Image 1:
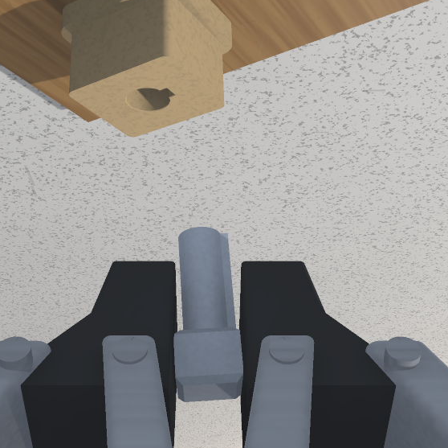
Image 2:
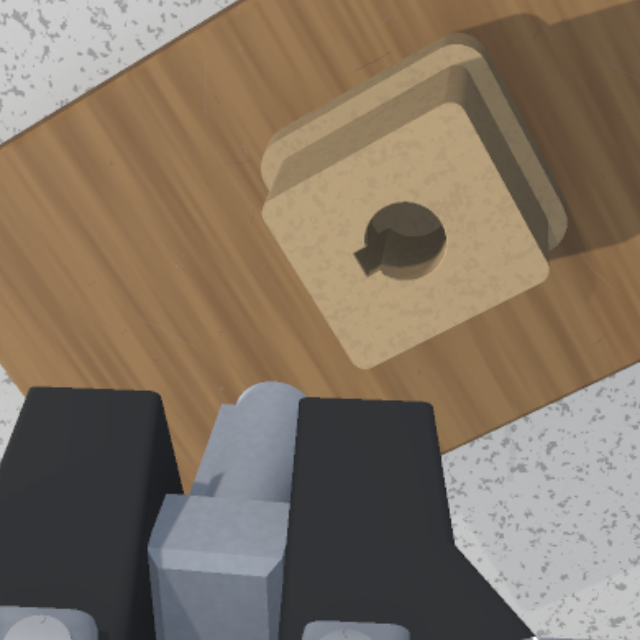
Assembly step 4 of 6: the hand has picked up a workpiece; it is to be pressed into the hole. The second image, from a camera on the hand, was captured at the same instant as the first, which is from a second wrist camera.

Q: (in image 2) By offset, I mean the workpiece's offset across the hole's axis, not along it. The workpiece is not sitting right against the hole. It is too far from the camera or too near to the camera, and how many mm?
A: Too far from the camera, by 6.8 mm.
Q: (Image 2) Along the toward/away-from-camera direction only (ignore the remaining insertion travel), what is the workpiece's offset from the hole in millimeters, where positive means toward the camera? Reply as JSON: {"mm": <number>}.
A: {"mm": -6.8}
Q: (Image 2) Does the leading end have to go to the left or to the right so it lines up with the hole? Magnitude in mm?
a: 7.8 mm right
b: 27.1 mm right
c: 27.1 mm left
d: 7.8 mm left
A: a
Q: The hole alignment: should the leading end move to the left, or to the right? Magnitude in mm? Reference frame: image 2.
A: right, 7.8 mm
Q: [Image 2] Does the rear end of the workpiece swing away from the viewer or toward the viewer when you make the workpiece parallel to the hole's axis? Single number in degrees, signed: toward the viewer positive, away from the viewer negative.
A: 7.2
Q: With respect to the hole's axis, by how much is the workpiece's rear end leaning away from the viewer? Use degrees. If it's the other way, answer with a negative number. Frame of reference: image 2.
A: 7.2
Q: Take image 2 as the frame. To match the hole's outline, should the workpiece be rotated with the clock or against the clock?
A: against
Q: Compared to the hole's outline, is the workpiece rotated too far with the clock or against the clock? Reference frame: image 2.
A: with
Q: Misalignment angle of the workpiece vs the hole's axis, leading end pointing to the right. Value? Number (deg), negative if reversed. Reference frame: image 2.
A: 0.8
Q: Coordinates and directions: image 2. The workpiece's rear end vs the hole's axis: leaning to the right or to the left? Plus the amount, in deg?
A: left, 0.8 degrees
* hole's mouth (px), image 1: (147, 100)
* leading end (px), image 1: (199, 237)
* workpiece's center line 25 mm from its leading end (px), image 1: (209, 383)
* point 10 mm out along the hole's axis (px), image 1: (147, 147)
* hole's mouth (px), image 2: (405, 242)
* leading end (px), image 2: (276, 416)
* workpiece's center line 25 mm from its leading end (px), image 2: (218, 602)
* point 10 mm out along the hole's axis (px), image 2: (398, 279)
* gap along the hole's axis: 29.7 mm
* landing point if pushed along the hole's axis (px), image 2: (315, 286)
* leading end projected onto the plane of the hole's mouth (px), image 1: (195, 84)
